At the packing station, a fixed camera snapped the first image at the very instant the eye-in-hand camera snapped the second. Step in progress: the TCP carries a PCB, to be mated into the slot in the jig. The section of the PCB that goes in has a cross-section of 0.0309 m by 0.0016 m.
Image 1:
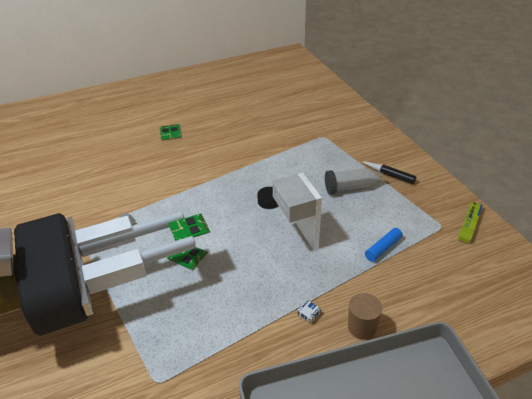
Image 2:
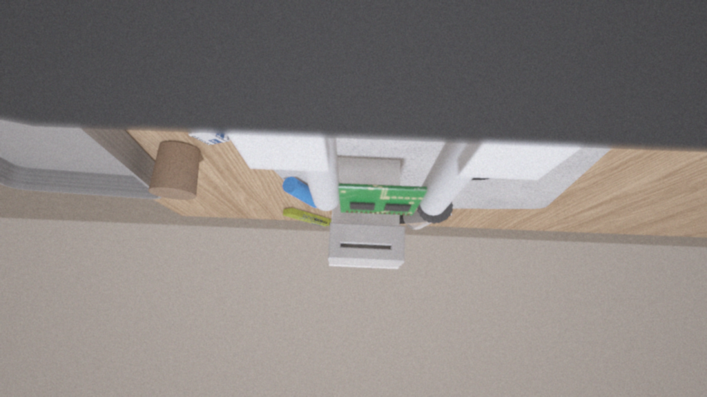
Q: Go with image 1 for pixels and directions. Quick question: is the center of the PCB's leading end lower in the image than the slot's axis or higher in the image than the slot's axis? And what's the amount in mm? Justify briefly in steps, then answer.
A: Leading end at x=205, y=222, slot at x=280, y=200
Gap along the axis ≈ 86.8 mm
Pushed straight in, it lands at x=280, y=201
Its miss has a component of 0.6 px down in the image
Scale that way ≈ 0.9 px/mm
Offset = 0.6 / 0.9 = 0.7 mm
So: Lower, 0.7 mm
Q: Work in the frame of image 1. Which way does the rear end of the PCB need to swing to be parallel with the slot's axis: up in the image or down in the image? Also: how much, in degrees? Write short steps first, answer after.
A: Leading end at x=205, y=222
30 mm back along its center line: x=178, y=230
If it were straight, that would be at x=178, y=230
The difference has a component of 0.4 px down in the image
At about 0.95 px/mm, that's 0.4 / 0.95 = 0.4 mm
Its rear end leans asin(0.4 / 30) = 1° that way, so its leading end points up in the image
So: Up, 1 degree
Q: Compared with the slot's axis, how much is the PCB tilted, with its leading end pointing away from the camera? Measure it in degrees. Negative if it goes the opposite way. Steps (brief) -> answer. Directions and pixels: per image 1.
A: If it were straight, the PCB would be seen about 82° from end-on
It's seen about 81° from end-on
Its rear end leans 82 - 81 = 1° closer to the camera, so its leading end points farther from the camera
So: 1
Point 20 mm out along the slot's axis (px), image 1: x=264, y=205
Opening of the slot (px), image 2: x=365, y=246
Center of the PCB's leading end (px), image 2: x=376, y=212
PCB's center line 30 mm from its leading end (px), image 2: x=381, y=192
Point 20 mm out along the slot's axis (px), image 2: x=367, y=240
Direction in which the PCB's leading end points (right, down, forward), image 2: [0.01, 0.27, 0.96]
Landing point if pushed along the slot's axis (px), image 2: x=366, y=244
